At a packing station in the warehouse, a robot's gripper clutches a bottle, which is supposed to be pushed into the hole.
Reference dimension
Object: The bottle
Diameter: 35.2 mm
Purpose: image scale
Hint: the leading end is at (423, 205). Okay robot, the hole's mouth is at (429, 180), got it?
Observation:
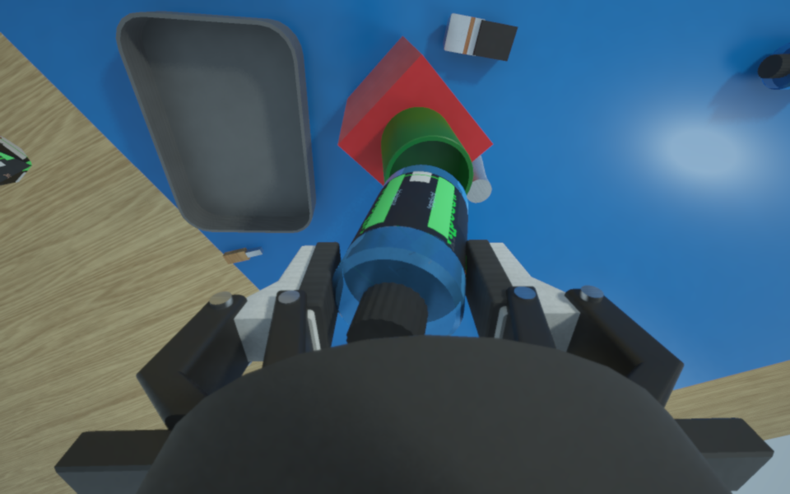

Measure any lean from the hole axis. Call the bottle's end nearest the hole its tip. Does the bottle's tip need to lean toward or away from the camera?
It needs to lean toward the camera.
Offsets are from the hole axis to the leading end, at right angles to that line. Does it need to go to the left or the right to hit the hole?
right
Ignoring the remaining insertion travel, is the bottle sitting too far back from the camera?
No.
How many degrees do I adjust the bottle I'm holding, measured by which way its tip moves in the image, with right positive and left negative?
-13.7°
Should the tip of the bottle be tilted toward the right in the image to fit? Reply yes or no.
no
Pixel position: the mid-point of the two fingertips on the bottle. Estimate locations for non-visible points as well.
(402, 263)
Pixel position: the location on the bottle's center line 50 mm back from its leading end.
(399, 288)
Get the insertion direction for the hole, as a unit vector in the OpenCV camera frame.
[-0.07, -0.60, 0.80]
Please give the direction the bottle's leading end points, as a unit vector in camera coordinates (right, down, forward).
[0.20, -0.55, 0.81]
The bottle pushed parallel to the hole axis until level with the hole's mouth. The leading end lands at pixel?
(415, 178)
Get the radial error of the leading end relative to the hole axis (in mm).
6.5 mm
